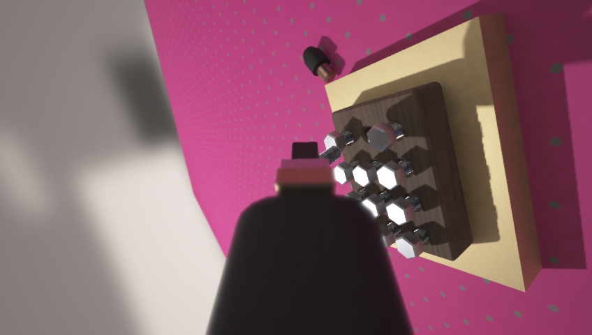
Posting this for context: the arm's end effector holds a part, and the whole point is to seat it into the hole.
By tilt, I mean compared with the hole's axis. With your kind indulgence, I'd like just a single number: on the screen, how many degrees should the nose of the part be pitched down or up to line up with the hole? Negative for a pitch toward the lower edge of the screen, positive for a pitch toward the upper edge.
-9.8°

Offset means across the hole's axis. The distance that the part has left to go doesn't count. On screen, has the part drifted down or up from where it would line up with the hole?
Down
